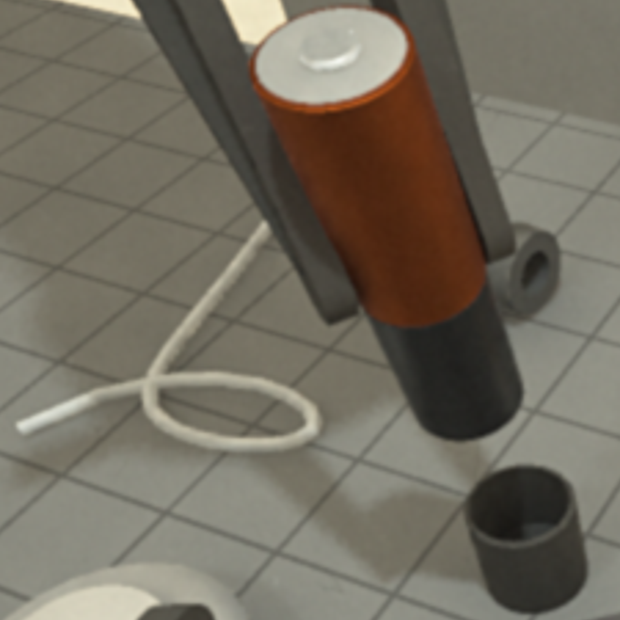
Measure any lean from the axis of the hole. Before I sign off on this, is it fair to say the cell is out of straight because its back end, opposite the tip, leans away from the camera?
No
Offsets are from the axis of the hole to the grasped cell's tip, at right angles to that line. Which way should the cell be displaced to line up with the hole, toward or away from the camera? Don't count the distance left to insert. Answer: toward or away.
away
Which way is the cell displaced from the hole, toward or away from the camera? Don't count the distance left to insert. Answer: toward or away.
toward
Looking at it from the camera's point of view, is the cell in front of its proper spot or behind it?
front
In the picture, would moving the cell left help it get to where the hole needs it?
No
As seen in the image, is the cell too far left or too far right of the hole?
Too far left
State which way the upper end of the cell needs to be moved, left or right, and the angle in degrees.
Right, 4 degrees
